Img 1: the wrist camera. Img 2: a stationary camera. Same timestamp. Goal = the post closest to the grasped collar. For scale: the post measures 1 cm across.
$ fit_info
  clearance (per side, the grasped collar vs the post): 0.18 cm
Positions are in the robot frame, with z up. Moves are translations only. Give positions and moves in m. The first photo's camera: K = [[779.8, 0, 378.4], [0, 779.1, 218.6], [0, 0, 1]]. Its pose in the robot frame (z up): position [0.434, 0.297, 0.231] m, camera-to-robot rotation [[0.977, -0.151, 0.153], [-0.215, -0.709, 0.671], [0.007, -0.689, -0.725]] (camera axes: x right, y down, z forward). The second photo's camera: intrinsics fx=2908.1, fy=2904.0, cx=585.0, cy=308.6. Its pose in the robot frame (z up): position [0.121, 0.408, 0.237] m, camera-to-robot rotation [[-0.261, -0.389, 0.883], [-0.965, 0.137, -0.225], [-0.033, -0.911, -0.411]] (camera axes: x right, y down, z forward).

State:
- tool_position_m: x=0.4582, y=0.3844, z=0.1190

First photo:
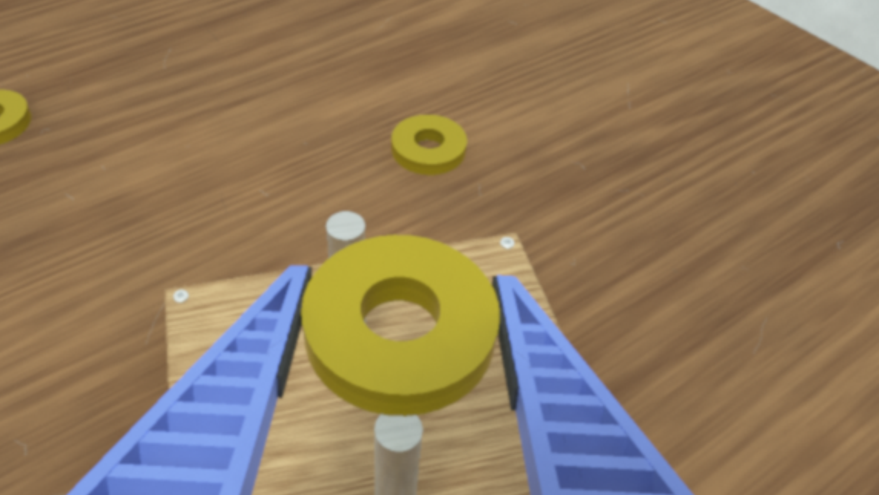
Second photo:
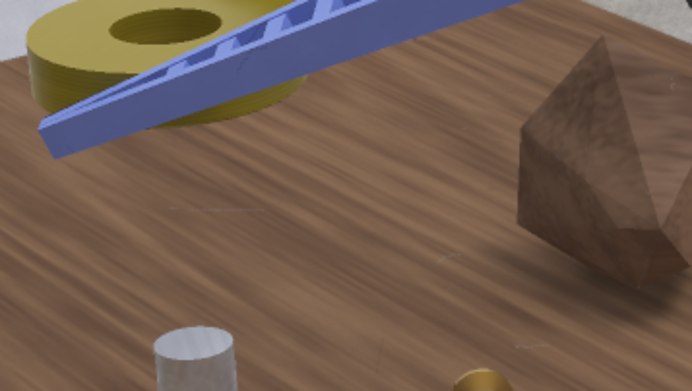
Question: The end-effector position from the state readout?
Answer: x=0.4582, y=0.3844, z=0.1190
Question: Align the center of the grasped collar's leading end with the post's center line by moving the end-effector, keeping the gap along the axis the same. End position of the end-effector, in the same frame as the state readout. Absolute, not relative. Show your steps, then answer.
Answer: Now at x=0.4582, y=0.3844, z=0.1190
Move by x=0.0008, y=0.0003, z=0.0000
x: 0.4582 + 0.0008 = 0.4590
y: 0.3844 + 0.0003 = 0.3847
z: 0.1190 + 0.0000 = 0.1190
Final answer: x=0.4590, y=0.3847, z=0.1190
